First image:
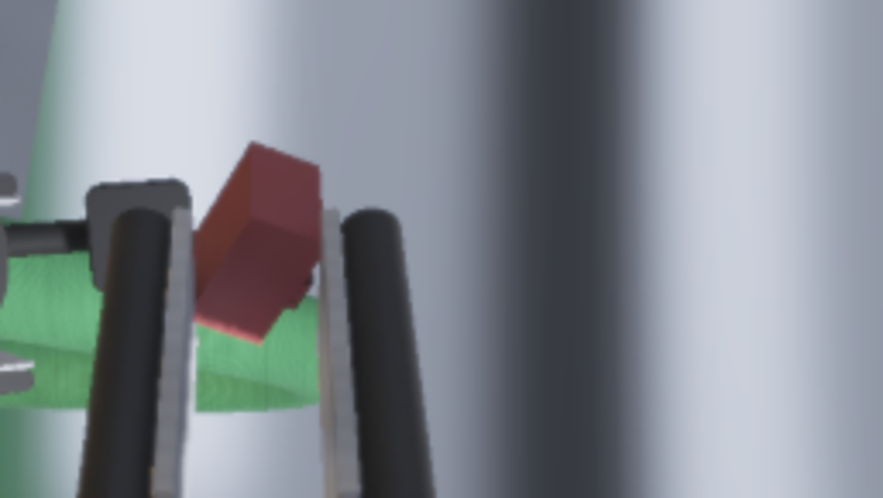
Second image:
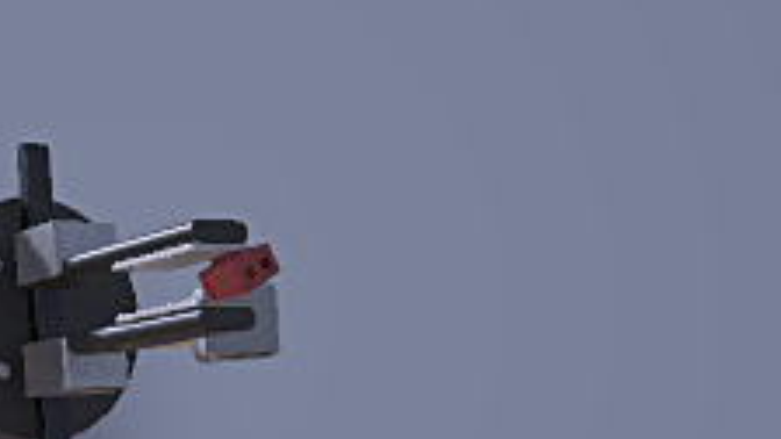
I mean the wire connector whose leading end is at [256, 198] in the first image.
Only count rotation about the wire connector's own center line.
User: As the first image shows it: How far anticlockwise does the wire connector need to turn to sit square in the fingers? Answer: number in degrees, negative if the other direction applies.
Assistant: 26

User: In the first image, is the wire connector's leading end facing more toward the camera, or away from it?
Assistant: away

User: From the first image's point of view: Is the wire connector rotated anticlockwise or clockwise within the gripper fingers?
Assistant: clockwise

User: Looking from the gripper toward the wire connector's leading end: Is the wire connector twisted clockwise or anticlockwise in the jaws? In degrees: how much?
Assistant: 26° clockwise

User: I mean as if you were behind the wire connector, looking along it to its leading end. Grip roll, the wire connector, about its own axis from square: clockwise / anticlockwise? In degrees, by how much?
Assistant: 26° clockwise
